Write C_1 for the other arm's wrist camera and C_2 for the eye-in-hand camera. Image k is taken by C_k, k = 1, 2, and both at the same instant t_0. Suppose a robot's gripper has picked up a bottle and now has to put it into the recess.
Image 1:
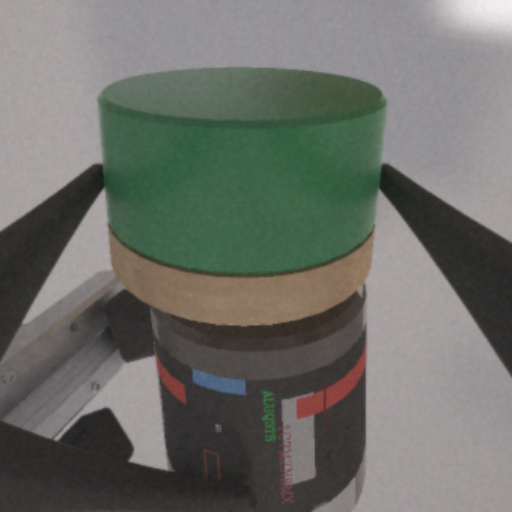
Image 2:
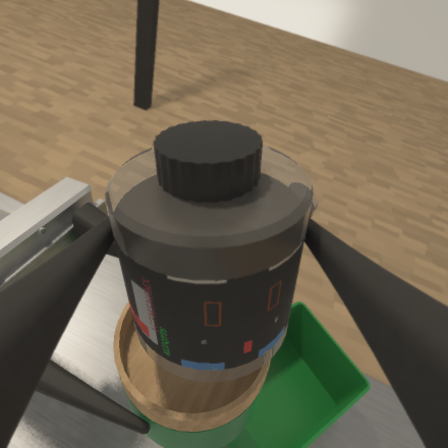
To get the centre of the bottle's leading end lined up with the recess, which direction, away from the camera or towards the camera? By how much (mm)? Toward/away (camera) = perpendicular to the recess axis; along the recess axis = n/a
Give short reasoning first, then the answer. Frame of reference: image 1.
Image 1: leading end at (255, 276), recess at (240, 242)
Image 2: leading end at (211, 307), recess at (193, 329)
Let g be the gap along the axis, d the offset away from image 1's camera, and s the offset to the right in image 1
s ≈ 4.7 mm
In image 1 it looks 9.9 mm out along the axis: 0.87 g - 0.49 d + 0.01 s = 9.9
In image 2 it looks 7.5 mm across the axis (right is positive): 0.9 d + 0.44 s = 7.5
Solving: g = 14.7 mm, d = 6.0 mm
So: 6.0 mm towards

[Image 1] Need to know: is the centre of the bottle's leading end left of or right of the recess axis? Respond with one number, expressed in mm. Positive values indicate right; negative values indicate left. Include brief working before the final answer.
Leading end at (255, 276), recess at (240, 242)
Gap along the axis ≈ 14.6 mm
Pushed straight in, it lands at (256, 232)
Its miss has a component of 16.4 px right
Scale that way ≈ 3.49 px/mm
Offset = 16.4 / 3.49 = 4.7 mm
So: 4.7

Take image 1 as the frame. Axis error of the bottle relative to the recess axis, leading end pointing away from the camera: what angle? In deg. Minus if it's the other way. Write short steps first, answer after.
Leading end at (255, 276)
50 mm back along its center line: (263, 415)
If it were straight, that would be at (253, 406)
The difference has a component of 9.1 px towards the camera
At about 2.55 px/mm, that's 9.1 / 2.55 = 3.6 mm
Its back end leans asin(3.6 / 50) = 4° that way, so its leading end points away from the camera
So: 4

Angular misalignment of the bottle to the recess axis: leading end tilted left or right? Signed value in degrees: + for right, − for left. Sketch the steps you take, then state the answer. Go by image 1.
Leading end at (255, 276)
50 mm back along its center line: (263, 415)
If it were straight, that would be at (253, 406)
The difference has a component of 9.9 px right
At about 3.04 px/mm, that's 9.9 / 3.04 = 3.3 mm
Its back end leans asin(3.3 / 50) = 4° that way, so its leading end points left
So: -4

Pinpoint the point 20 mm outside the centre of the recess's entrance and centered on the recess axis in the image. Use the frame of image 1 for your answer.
(239, 303)

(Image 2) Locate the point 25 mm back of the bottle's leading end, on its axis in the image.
(210, 265)

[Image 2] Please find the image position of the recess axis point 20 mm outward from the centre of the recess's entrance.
(193, 304)

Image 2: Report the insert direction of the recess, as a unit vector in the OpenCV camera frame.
[-0.02, 0.78, 0.62]

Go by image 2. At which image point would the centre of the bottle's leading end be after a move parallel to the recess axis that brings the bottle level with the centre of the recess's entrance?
(210, 325)

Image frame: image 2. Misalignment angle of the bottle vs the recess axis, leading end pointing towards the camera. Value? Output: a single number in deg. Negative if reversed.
5

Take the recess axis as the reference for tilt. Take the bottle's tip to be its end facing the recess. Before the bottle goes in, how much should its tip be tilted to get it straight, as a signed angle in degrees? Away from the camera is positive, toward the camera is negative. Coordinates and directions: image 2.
+5°
